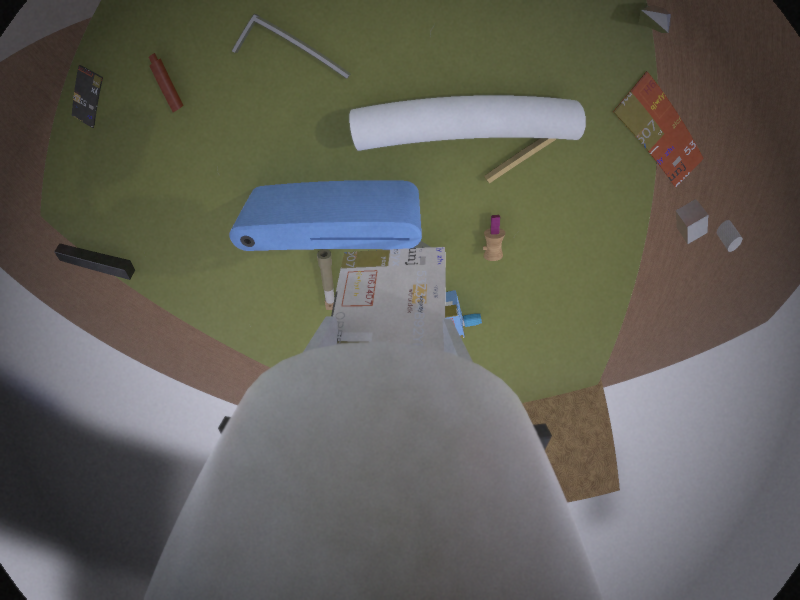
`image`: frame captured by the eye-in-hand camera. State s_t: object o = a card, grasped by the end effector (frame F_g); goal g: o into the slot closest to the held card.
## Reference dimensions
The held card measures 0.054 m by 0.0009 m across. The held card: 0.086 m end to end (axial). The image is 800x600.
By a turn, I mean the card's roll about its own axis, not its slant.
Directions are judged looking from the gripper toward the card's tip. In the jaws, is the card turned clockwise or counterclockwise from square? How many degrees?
11.9° counterclockwise

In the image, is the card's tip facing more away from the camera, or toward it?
Away

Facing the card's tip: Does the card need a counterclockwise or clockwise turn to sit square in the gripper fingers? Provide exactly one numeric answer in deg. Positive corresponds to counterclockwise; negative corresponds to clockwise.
11.9

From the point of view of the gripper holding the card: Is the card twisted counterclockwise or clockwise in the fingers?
Counterclockwise
